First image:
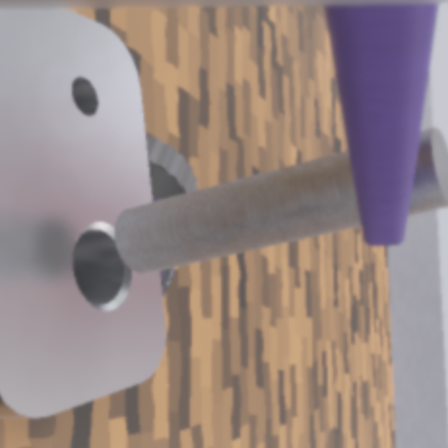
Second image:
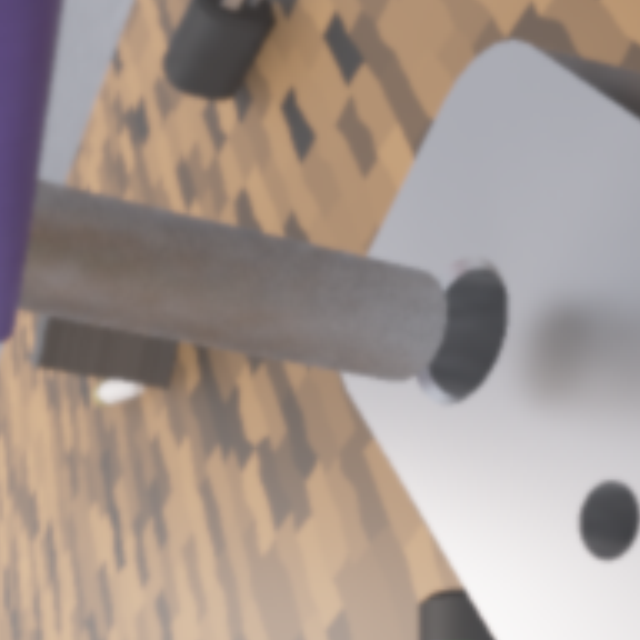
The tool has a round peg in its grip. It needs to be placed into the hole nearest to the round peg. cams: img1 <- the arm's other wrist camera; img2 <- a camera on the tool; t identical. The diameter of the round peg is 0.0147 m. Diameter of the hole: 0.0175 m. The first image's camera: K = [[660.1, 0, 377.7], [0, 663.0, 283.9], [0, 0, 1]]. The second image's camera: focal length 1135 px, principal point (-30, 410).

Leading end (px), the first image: (138, 241)
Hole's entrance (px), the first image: (104, 266)
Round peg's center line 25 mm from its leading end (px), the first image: (234, 217)
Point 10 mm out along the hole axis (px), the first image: (142, 262)
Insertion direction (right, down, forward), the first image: [-0.96, 0.07, 0.27]
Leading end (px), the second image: (404, 325)
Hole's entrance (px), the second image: (457, 330)
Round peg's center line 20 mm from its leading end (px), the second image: (271, 297)
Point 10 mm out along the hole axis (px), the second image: (390, 318)
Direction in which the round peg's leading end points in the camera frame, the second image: [0.93, 0.15, 0.33]
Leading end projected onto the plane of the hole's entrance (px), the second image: (479, 339)
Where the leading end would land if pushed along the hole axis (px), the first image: (96, 245)
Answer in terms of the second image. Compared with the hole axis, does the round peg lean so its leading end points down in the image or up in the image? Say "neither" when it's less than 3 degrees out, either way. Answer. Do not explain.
neither
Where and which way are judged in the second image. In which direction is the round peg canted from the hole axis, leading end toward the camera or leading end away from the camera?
Away
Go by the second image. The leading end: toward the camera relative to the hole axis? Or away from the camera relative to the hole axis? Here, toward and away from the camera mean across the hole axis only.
Toward
